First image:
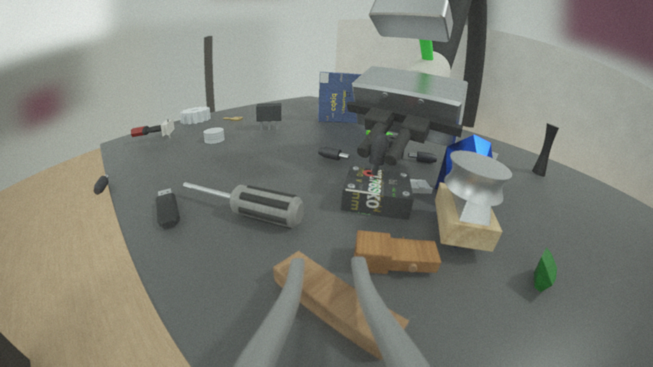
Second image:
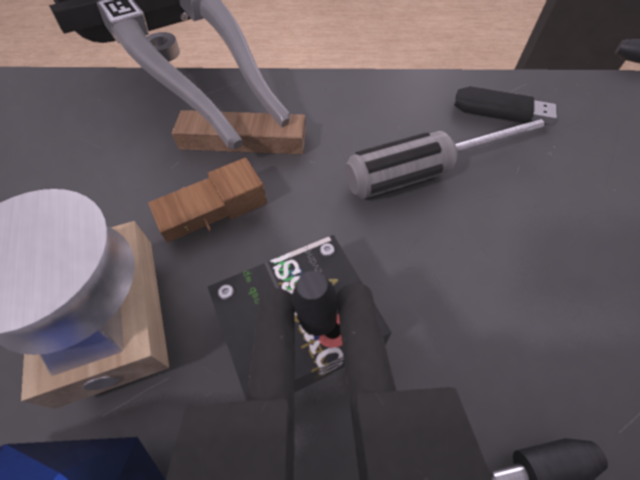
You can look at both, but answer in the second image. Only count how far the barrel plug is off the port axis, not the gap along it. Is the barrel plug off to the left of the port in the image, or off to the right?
It's off to the left.
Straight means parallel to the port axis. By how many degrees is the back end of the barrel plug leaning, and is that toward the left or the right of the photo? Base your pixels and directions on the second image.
3°, toward the left.
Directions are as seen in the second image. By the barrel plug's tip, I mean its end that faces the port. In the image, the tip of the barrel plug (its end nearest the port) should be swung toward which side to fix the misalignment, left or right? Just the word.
left
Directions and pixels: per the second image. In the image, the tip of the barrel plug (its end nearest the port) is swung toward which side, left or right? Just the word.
right
